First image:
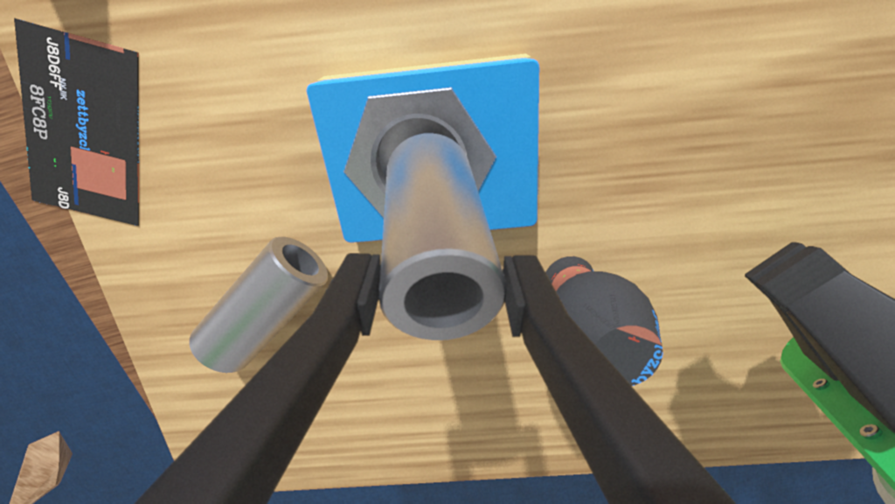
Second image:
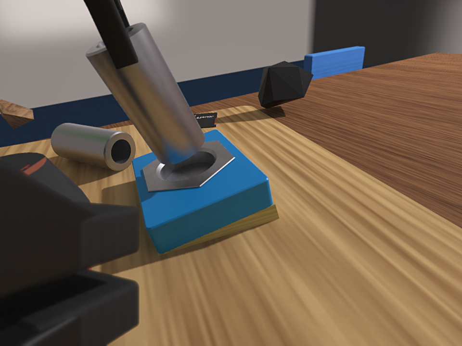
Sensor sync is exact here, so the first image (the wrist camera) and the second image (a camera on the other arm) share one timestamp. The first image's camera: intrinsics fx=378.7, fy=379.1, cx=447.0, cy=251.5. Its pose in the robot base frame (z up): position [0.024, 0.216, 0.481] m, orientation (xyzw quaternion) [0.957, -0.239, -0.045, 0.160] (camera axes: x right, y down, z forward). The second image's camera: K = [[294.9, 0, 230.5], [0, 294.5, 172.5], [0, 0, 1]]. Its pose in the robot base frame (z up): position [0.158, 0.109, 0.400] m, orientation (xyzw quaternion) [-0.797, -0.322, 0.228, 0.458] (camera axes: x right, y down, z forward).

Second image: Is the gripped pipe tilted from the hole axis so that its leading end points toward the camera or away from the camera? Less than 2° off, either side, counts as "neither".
away

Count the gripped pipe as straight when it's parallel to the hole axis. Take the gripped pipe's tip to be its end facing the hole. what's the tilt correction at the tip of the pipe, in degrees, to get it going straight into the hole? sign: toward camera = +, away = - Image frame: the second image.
+5.1°

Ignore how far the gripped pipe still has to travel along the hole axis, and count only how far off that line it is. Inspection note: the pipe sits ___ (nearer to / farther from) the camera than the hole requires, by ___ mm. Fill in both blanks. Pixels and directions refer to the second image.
Nearer to, 4.7 mm

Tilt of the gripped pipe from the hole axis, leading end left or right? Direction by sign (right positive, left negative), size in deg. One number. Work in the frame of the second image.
10.8
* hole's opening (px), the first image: (419, 164)
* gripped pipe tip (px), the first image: (428, 173)
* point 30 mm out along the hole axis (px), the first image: (414, 186)
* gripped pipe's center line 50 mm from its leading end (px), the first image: (438, 251)
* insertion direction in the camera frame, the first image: [-0.01, -0.47, 0.88]
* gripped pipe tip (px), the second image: (181, 146)
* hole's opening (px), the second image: (186, 163)
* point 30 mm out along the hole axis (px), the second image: (172, 122)
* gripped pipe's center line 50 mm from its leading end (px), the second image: (138, 76)
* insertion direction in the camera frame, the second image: [0.22, 0.83, 0.52]
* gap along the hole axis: 14.5 mm
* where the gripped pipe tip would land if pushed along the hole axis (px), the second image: (187, 165)
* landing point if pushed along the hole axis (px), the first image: (430, 164)
